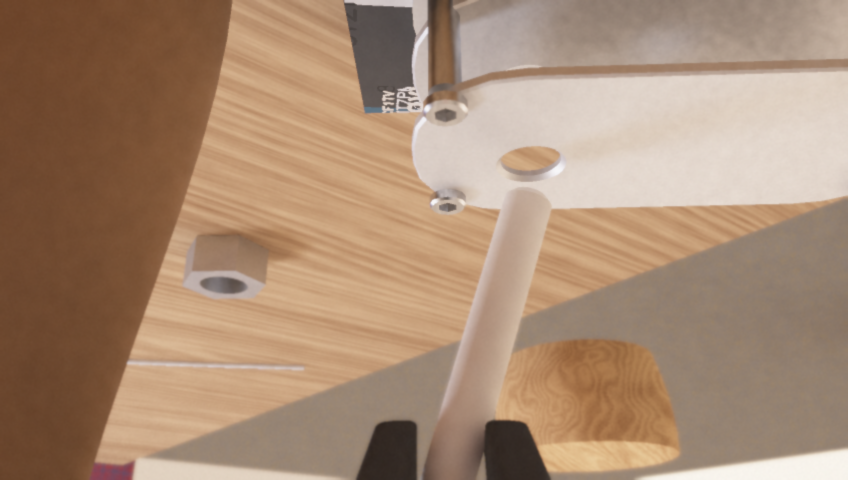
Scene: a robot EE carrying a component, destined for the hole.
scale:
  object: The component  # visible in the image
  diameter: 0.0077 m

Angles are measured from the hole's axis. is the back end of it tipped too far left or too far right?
left
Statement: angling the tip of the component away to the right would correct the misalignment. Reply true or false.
false
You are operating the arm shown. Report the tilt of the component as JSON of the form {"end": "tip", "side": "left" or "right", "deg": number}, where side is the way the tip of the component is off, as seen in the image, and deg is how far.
{"end": "tip", "side": "right", "deg": 18}
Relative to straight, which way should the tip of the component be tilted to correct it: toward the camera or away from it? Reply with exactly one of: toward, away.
away
